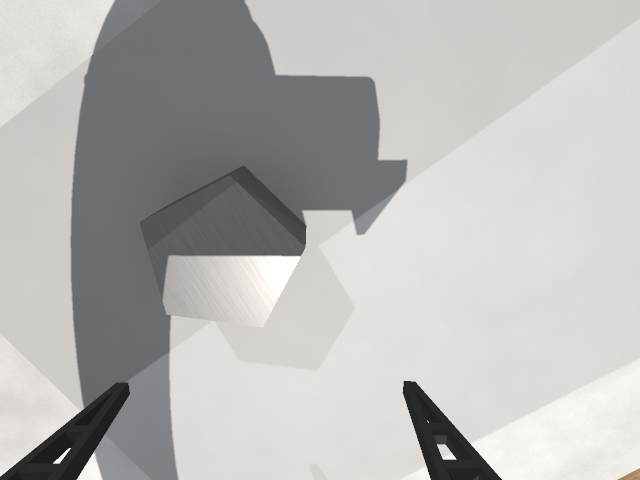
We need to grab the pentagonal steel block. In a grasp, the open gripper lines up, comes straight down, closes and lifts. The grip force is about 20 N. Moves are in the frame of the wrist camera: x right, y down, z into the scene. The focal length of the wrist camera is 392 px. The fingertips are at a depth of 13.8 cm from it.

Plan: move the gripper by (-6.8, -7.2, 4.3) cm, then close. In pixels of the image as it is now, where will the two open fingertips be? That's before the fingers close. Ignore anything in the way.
(26, 195) and (236, 197)

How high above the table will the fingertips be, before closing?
2.9 cm

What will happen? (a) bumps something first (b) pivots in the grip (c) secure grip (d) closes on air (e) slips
a

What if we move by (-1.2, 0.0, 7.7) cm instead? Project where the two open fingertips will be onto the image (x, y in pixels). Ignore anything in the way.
(175, 334) and (351, 334)

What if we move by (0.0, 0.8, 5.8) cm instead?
(186, 360) and (378, 360)

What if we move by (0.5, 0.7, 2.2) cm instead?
(167, 384) and (403, 383)

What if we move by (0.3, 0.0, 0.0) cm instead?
(138, 388) and (412, 387)

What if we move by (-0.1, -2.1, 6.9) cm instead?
(191, 297) and (373, 298)

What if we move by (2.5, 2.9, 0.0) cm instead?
(201, 470) and (474, 467)

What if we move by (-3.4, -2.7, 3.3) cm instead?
(88, 297) and (310, 297)
